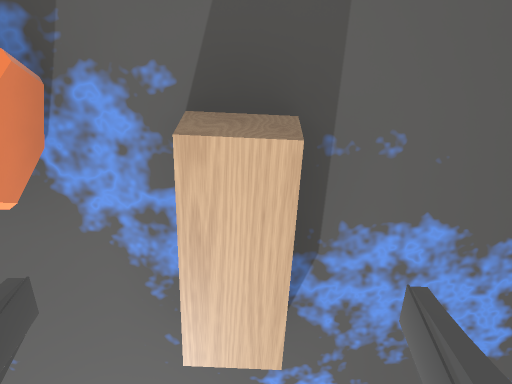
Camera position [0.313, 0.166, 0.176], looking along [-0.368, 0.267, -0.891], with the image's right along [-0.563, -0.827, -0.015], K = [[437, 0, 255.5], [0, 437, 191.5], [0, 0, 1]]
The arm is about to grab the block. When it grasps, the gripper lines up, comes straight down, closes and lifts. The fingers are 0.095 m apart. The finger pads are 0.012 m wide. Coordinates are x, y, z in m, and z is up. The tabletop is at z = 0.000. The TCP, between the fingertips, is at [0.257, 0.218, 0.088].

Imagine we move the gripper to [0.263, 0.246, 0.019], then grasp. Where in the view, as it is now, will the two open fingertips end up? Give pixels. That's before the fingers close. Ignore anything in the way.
[54, 202] and [285, 206]

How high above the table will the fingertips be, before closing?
0.019 m

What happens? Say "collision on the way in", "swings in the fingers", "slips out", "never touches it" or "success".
collision on the way in

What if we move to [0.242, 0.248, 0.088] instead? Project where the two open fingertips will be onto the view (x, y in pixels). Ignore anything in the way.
[0, 372] and [329, 379]

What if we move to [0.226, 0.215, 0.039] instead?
[160, 257] and [409, 263]

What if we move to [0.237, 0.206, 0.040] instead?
[159, 228] and [418, 234]

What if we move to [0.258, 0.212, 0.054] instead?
[95, 214] and [389, 220]

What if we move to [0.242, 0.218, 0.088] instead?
[76, 331] and [427, 339]
